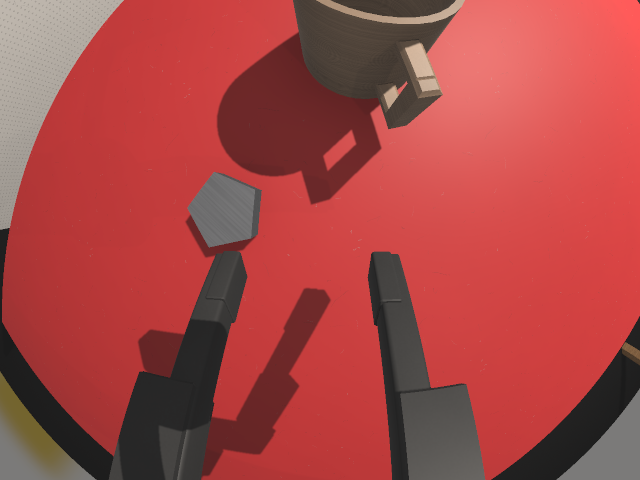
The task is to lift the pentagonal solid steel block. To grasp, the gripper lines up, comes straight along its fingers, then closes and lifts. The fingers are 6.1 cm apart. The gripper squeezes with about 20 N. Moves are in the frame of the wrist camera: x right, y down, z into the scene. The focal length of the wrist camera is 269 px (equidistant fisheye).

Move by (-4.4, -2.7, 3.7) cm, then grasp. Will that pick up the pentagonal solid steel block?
No

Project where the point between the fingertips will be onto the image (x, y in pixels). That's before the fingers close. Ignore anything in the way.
(239, 216)

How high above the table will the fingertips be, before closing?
1.4 cm
